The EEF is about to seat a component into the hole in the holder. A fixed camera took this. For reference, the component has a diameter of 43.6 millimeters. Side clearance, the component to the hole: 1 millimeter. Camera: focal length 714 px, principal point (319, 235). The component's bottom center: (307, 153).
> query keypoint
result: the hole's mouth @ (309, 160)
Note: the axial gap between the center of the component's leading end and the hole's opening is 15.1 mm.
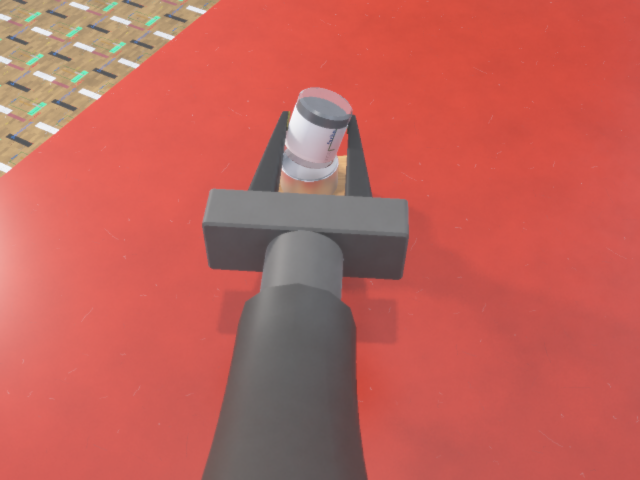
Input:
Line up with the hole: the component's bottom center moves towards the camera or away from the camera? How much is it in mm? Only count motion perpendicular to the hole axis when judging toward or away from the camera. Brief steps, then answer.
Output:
Bottom at (307, 153), hole at (309, 160)
Gap along the axis ≈ 15.1 mm
Pushed straight in, it lands at (307, 167)
Its miss has a component of 6.7 px towards the camera
Scale that way ≈ 0.82 px/mm
Offset = 6.7 / 0.82 = 8.2 mm
So: 8.2 mm away
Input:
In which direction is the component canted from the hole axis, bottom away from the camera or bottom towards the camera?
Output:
Towards
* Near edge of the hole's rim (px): (309, 179)
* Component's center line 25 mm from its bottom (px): (316, 128)
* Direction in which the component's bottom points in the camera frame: [-0.31, 0.73, 0.62]
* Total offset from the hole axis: 8.3 mm
